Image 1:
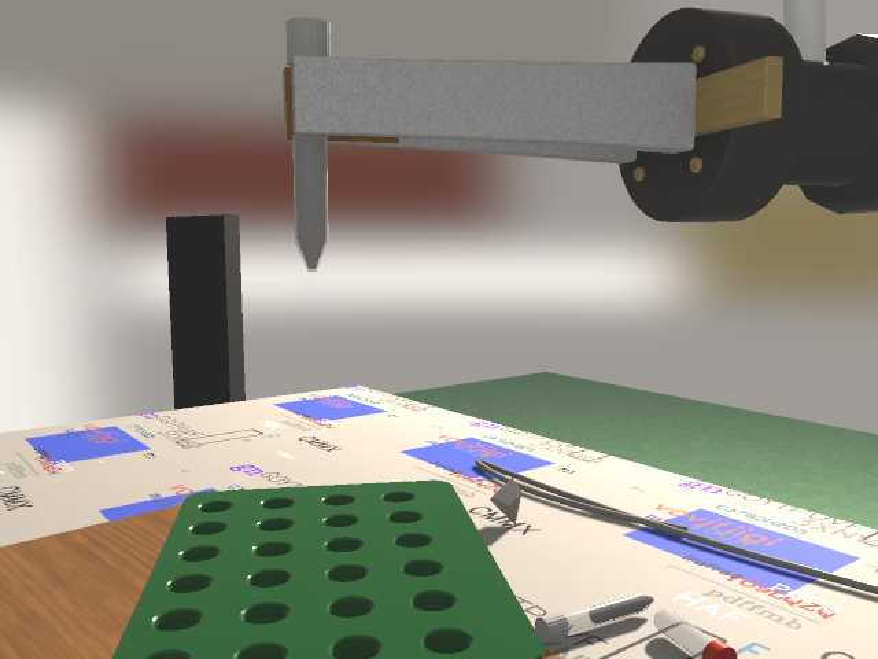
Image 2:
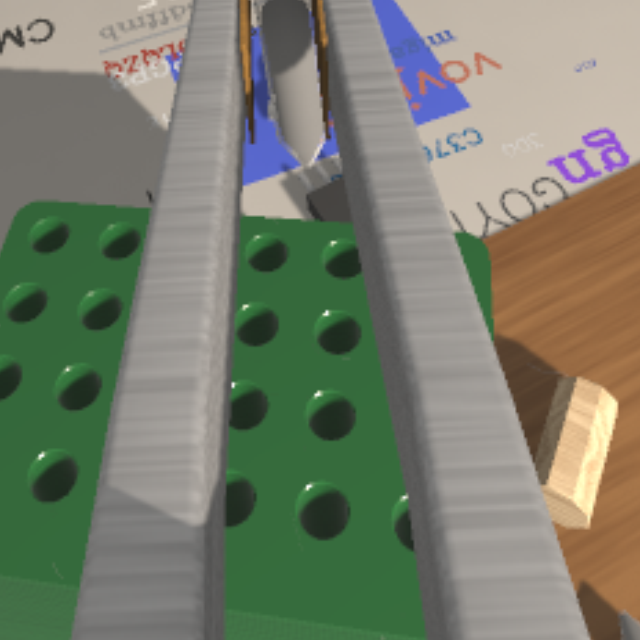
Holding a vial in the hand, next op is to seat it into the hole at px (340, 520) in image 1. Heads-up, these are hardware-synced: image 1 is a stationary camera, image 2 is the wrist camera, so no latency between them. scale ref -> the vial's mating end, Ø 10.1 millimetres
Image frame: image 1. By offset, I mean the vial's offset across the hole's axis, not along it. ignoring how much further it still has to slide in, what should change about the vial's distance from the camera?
make it farther
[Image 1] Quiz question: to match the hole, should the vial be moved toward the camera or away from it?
Away from it
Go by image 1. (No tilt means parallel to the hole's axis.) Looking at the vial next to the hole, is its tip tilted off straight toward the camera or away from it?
Its tip is tilted off away from the camera.
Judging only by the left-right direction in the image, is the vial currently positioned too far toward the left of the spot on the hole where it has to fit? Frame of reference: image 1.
Yes
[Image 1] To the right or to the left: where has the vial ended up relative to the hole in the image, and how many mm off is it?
To the left, 7 mm
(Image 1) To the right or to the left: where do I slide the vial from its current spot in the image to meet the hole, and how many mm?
To the right, 7 mm
